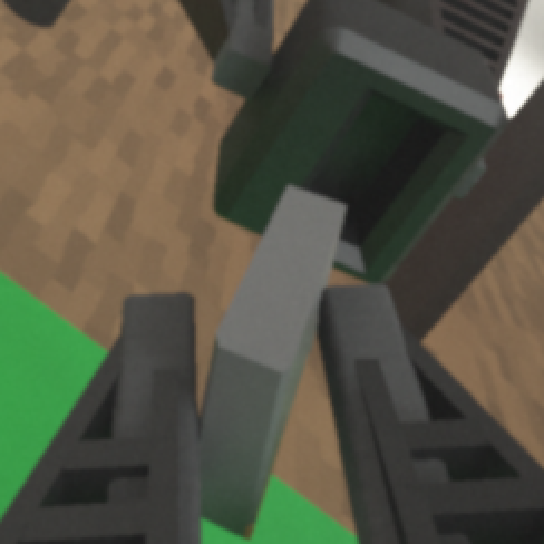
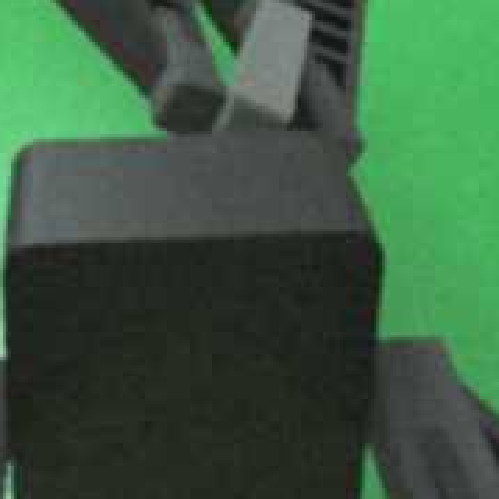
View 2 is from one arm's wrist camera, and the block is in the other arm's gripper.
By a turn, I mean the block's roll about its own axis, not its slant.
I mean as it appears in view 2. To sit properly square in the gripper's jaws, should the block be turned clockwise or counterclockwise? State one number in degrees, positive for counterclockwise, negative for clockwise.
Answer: -10
